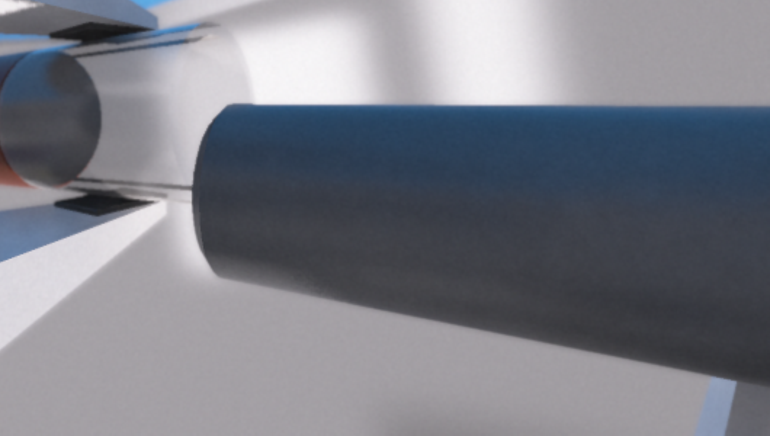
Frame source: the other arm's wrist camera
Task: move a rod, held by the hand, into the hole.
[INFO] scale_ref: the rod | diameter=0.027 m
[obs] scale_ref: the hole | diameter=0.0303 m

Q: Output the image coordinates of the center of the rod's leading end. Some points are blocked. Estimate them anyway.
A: (221, 187)

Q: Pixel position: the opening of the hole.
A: (220, 113)

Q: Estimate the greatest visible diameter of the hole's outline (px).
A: 158

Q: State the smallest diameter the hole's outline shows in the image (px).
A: 73

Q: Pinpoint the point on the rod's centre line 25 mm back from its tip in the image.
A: (396, 204)

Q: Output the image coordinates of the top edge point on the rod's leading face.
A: (223, 116)

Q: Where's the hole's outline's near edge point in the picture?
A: (177, 107)

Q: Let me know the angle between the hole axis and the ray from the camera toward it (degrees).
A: 63

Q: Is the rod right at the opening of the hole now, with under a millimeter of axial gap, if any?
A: no

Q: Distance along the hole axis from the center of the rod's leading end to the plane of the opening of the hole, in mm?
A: 6.4 mm

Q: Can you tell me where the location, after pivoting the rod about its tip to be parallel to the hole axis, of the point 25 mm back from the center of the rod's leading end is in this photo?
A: (394, 200)

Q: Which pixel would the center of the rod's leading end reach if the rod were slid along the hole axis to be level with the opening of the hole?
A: (187, 184)

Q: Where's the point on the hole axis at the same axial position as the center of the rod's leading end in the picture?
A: (250, 112)

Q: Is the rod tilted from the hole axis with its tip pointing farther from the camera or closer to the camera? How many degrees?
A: 7° closer

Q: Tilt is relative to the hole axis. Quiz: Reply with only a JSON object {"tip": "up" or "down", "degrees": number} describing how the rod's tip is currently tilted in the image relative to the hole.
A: {"tip": "up", "degrees": 2}

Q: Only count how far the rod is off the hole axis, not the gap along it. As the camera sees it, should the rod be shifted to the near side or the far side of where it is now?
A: the far side

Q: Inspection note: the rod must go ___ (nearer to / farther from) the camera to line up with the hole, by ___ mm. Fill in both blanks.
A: Farther from, 12.0 mm

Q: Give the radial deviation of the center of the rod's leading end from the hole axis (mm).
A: 17.7

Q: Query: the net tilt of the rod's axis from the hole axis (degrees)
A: 7
